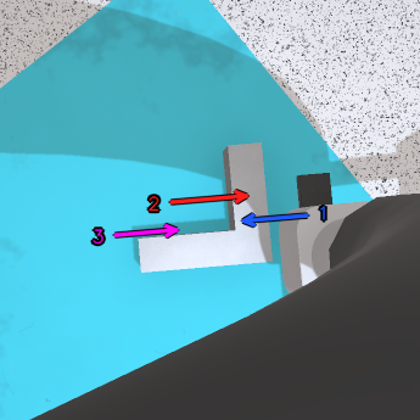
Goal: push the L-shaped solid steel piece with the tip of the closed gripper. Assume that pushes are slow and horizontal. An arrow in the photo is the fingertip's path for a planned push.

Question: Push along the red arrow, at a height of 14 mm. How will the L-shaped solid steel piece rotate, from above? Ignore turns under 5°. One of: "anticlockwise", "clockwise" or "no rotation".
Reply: clockwise
